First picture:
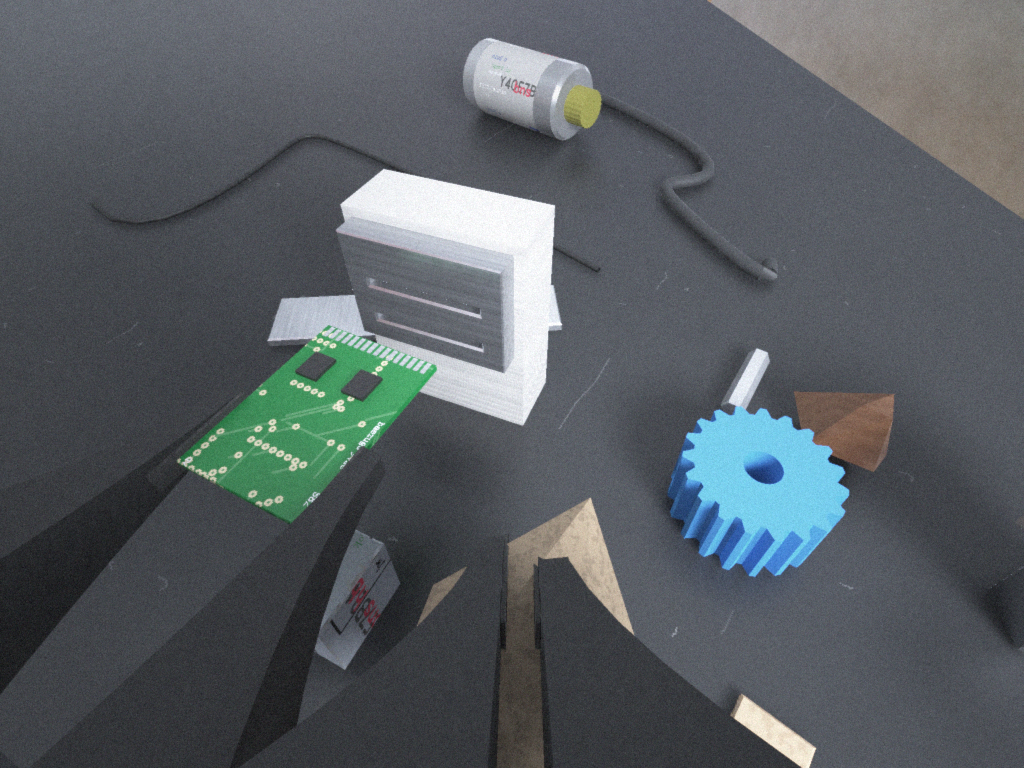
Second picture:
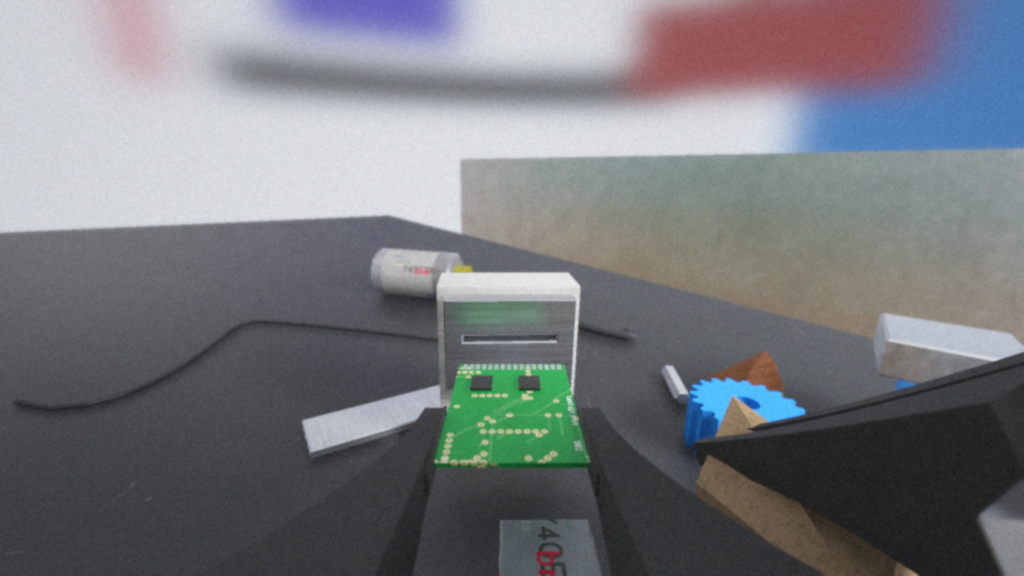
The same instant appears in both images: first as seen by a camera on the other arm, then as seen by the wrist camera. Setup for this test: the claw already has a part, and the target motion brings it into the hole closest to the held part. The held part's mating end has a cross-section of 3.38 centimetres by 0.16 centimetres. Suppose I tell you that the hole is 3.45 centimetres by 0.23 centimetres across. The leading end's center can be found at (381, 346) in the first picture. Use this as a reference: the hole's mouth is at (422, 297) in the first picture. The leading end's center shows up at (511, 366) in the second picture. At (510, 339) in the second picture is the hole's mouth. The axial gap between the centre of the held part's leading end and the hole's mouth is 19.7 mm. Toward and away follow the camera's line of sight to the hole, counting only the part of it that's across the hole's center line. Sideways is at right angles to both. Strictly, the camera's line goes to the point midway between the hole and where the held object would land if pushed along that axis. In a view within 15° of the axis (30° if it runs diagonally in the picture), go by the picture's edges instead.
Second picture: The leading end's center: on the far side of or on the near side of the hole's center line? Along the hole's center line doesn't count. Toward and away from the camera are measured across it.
Far side
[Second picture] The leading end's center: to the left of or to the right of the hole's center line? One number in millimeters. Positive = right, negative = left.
-1.2
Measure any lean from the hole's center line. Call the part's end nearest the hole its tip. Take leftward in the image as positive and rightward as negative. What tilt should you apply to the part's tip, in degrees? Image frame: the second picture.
5°
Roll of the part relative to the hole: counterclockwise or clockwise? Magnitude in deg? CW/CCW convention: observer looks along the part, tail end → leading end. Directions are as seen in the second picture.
Counterclockwise, 1°
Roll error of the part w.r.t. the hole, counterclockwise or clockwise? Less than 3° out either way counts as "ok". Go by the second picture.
ok
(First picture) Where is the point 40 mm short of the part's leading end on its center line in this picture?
(265, 463)
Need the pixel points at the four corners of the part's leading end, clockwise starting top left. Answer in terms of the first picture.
(328, 324), (436, 364), (437, 369), (330, 329)
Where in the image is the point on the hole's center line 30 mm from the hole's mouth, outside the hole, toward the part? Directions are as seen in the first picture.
(360, 370)
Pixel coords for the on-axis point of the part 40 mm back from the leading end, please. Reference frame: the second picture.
(511, 442)
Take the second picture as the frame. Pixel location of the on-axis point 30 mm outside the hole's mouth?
(517, 376)
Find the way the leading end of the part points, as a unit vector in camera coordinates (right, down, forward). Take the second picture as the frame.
[0.00, -0.27, 0.96]
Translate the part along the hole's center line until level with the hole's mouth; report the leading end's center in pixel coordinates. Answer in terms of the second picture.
(507, 342)
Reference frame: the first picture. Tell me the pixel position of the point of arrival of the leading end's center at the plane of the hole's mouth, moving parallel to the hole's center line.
(419, 300)
